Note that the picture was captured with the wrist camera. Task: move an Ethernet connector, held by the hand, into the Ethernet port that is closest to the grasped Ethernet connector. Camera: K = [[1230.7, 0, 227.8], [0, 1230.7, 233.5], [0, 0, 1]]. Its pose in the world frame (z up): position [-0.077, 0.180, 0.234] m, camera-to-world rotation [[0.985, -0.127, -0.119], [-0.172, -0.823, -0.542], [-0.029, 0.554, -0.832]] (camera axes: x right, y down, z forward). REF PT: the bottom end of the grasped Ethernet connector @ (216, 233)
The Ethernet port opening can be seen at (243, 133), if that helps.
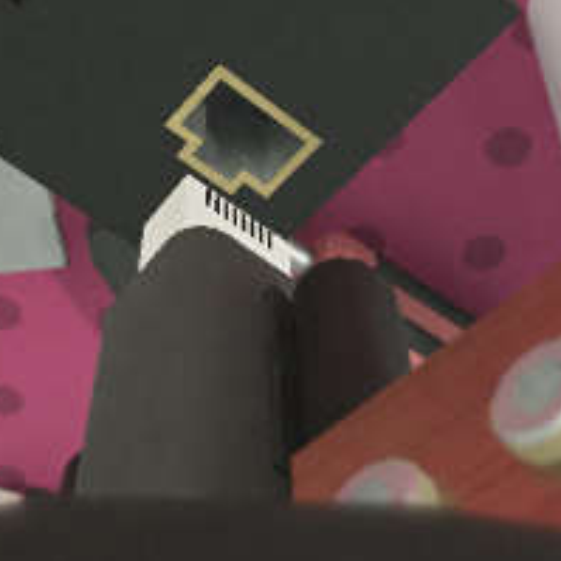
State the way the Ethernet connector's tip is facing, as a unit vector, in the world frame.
[-0.04, -0.09, -0.99]

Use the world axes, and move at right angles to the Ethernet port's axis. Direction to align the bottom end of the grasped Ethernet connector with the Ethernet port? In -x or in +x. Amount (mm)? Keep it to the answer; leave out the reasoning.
+x, 1.7 mm

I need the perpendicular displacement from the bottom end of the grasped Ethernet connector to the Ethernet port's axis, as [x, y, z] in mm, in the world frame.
[1.7, -2.2, 0.0]

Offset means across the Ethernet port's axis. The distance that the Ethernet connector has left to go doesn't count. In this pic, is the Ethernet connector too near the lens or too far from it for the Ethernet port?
Too near

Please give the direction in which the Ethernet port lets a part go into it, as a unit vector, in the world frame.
[0.00, 0.00, -1.00]

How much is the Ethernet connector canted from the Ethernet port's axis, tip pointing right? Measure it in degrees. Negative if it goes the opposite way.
-1

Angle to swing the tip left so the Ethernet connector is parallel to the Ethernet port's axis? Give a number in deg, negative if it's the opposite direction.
-1

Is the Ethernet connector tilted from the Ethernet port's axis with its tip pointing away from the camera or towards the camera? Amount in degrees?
away, 6°

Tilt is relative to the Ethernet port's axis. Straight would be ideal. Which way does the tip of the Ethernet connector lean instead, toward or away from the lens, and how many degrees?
Away from the lens, 6°

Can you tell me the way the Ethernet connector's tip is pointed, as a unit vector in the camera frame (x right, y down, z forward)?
[0.00, -0.47, 0.88]

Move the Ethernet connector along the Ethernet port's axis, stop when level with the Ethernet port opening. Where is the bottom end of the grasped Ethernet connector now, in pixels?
(224, 118)

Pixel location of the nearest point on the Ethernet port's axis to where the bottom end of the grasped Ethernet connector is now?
(239, 250)

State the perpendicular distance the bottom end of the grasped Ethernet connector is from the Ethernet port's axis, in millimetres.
2.8 mm
